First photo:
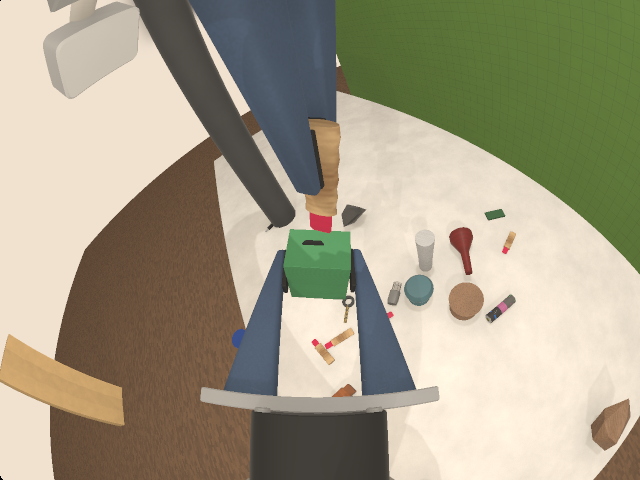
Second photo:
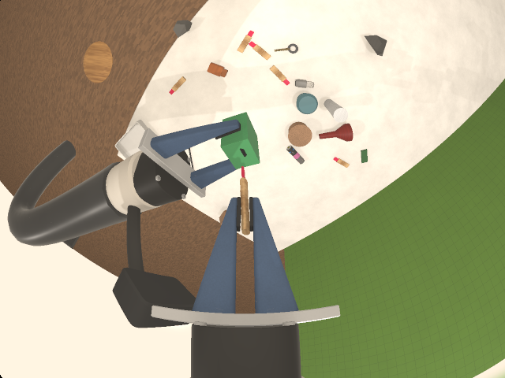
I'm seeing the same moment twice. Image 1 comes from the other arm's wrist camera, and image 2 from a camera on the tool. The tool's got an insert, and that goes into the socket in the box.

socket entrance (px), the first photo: (313, 242)
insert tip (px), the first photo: (321, 230)
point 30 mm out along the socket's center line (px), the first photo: (310, 192)
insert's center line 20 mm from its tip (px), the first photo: (320, 193)
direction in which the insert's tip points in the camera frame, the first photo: [0.01, 0.61, 0.79]
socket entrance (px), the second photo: (243, 152)
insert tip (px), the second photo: (243, 168)
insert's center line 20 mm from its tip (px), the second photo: (244, 193)
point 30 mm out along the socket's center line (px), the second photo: (245, 187)
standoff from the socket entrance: 12 mm
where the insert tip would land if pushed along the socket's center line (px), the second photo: (242, 156)
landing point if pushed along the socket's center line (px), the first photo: (321, 247)

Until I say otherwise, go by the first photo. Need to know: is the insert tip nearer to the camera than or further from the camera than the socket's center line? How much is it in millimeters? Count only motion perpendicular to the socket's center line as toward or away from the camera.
3 mm nearer

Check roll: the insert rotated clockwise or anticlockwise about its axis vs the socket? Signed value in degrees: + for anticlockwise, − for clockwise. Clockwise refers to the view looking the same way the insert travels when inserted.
-14.0

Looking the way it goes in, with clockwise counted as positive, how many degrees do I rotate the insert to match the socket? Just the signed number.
-14.0

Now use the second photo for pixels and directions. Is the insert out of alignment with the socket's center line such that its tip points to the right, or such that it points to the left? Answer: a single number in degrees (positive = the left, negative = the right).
0.0

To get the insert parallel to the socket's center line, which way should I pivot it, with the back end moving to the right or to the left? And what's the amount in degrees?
0.0 degrees
